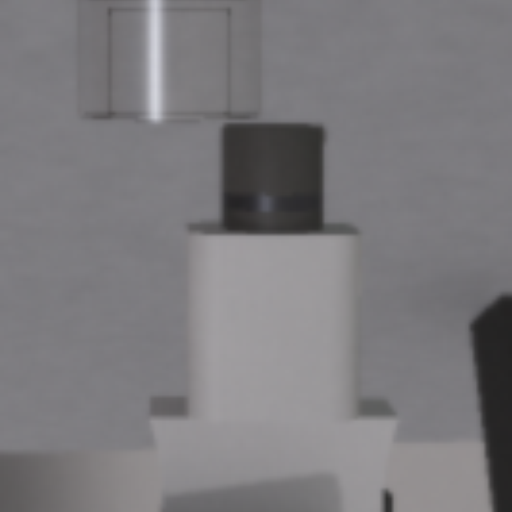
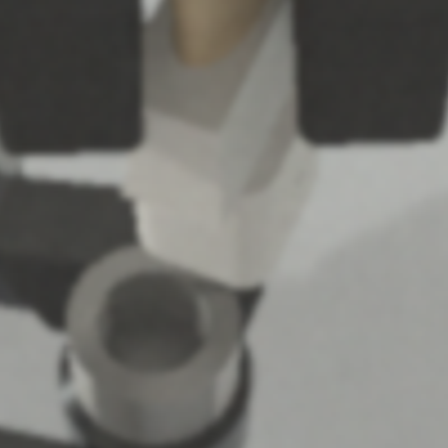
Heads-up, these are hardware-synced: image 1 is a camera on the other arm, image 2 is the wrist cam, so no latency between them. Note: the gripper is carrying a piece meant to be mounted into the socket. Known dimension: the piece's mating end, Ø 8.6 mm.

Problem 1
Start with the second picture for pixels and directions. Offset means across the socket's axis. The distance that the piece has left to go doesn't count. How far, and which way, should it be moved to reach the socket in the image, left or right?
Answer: 7 mm left
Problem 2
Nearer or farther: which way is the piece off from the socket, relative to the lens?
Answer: Farther
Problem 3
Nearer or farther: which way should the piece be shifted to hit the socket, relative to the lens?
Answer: Nearer
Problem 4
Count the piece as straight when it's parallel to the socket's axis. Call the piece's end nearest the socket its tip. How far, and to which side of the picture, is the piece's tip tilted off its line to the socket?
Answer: 2° to the right
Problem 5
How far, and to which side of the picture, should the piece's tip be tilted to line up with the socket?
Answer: 2° to the left
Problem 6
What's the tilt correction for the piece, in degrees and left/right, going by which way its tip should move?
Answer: 2° left
